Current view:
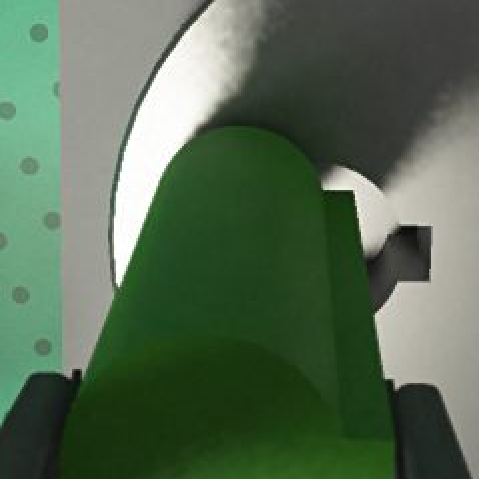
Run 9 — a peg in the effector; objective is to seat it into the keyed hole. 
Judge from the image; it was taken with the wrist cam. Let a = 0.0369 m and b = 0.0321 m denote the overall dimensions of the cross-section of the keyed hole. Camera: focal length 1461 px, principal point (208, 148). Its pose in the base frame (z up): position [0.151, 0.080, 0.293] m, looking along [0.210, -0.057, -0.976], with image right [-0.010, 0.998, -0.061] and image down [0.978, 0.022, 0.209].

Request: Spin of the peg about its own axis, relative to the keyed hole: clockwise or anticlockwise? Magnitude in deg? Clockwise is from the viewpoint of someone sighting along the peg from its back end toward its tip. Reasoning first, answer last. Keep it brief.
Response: Across its tip, its midline runs from (140, 207) to (339, 212)
Matched to the keyed hole, that would run from (140, 207) to (339, 212)
So it's rolled about 0°
Final answer: 0°
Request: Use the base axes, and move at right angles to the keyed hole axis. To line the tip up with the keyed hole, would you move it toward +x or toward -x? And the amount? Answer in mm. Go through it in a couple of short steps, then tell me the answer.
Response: Move to the right ≈ 13.0 mm, along [0.04, 1.00, 0.00]
Move away from the viewer ≈ 7.3 mm, along [1.00, -0.04, 0.00]
x: 13.0 × 0.04 + 7.3 × 1.0 = 7.8 mm
Final answer: +x, 7.8 mm
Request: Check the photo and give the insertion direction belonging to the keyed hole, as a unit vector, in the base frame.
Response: [0.00, 0.00, -1.00]
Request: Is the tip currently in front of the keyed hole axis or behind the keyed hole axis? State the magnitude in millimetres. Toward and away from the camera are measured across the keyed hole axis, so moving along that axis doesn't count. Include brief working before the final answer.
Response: Tip at (239, 209), keyed hole at (311, 251)
Gap along the axis ≈ 2.5 mm
Pushed straight in, it lands at (240, 206)
Its miss has a component of 40.5 px toward the viewer
Scale that way ≈ 5.51 px/mm
Offset = 40.5 / 5.51 = 7.4 mm
Final answer: in front, 7.4 mm
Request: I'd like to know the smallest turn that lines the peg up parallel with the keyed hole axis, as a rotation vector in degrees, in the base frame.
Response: [0, 0, 0]
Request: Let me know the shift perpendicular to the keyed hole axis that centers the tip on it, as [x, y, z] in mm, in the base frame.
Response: [7.8, 12.7, 0.0]
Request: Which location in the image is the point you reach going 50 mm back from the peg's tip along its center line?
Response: (226, 300)
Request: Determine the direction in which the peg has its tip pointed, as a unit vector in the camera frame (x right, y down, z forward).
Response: [0.06, -0.21, 0.98]
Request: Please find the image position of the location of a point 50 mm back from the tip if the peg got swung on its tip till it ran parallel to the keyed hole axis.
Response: (225, 299)
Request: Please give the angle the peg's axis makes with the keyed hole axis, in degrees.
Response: 0°
